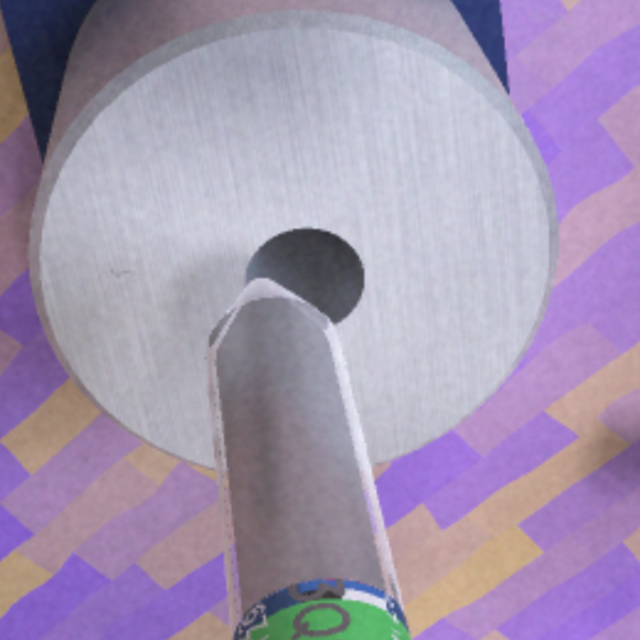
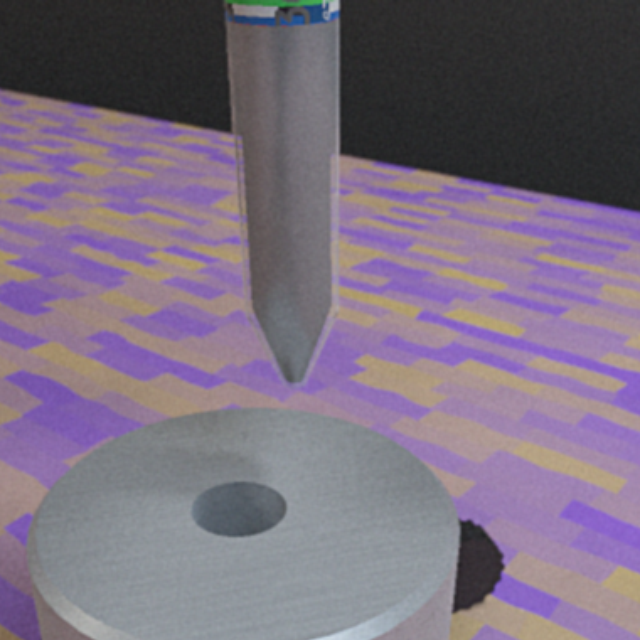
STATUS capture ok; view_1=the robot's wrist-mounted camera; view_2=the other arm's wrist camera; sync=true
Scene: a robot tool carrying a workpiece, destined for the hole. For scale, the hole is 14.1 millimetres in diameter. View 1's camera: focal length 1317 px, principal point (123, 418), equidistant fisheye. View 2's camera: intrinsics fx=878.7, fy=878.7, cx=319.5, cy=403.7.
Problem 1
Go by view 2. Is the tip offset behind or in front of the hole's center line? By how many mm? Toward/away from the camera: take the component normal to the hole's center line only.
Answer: 6.3 mm behind

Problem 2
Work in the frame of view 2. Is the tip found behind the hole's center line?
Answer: yes

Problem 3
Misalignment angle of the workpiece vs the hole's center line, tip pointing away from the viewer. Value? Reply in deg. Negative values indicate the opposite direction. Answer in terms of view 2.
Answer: 3

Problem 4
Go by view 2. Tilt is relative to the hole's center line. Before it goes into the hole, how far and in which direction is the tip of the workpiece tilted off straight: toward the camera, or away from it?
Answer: 3° away from the camera

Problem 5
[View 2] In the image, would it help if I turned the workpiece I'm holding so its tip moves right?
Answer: No

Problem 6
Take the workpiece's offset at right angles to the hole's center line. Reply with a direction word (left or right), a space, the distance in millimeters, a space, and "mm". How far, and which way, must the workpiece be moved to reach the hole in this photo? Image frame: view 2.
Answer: left 8.4 mm

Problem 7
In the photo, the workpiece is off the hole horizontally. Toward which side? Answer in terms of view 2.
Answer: The right side
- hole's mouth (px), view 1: (304, 281)
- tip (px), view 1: (261, 291)
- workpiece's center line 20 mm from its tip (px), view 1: (282, 408)
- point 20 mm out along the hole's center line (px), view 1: (319, 376)
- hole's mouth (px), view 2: (239, 508)
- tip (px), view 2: (294, 383)
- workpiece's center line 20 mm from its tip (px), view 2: (290, 252)
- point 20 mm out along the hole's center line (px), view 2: (234, 386)
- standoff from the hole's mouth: 17.2 mm
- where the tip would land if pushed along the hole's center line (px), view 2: (294, 482)
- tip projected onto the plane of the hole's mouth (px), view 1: (254, 215)

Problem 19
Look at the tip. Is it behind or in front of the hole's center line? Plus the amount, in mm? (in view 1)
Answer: 9.3 mm in front

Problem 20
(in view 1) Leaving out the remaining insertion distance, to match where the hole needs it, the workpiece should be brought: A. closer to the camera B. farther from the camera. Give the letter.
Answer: B
